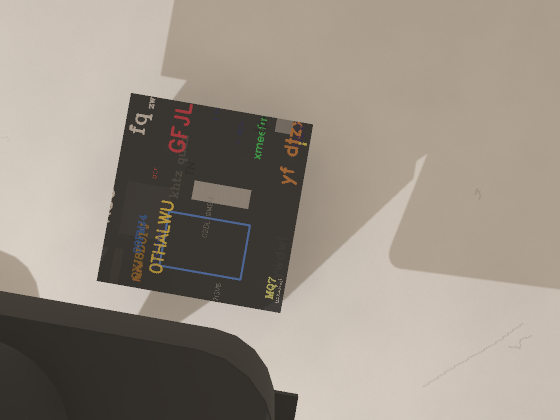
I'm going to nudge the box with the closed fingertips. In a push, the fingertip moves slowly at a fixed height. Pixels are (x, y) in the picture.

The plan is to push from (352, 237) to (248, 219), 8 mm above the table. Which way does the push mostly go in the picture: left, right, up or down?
left

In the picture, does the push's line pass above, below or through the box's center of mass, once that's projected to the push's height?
Through it

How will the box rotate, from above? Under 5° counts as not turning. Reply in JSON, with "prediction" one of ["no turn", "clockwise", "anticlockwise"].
{"prediction": "no turn"}
